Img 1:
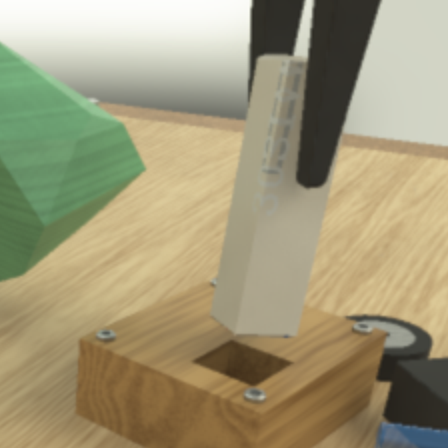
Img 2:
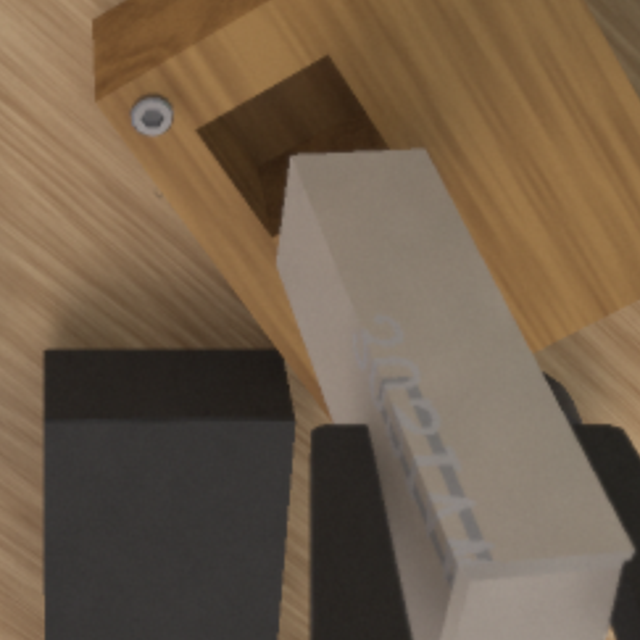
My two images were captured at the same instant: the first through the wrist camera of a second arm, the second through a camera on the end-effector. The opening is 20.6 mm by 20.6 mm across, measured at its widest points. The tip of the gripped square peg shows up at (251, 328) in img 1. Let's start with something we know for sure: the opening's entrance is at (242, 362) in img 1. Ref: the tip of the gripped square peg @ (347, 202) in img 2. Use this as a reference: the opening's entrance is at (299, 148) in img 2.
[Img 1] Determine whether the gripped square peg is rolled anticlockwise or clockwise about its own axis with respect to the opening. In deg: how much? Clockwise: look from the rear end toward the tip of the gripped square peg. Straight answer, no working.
clockwise, 35°
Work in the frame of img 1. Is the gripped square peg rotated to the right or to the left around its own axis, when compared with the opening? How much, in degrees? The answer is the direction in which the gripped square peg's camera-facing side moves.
left, 35°
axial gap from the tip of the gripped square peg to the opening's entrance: 7 mm
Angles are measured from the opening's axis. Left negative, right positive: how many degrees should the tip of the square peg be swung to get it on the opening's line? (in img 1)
2°
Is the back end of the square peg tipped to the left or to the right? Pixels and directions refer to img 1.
right
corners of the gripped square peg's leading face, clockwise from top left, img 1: (214, 319), (265, 321), (290, 338), (236, 336)
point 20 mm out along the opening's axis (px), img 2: (318, 226)
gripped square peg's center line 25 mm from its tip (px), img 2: (401, 326)
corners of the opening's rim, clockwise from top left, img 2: (194, 130), (328, 54), (401, 167), (271, 238)
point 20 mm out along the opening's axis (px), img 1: (253, 295)
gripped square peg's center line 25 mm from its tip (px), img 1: (269, 240)
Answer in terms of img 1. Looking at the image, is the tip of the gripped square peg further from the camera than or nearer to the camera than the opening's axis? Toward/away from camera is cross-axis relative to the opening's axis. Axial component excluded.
further
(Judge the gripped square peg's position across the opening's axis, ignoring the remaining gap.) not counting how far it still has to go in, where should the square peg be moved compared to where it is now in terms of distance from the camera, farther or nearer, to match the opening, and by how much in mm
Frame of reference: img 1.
nearer, 7 mm
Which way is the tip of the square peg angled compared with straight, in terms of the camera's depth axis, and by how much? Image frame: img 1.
Toward the camera, 9°
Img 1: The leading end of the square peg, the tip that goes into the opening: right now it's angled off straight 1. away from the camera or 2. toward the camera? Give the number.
2
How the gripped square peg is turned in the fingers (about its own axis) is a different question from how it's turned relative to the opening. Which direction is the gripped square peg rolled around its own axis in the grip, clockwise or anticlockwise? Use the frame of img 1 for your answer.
clockwise
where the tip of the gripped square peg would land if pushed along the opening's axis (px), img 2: (339, 175)
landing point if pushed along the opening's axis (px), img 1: (247, 351)
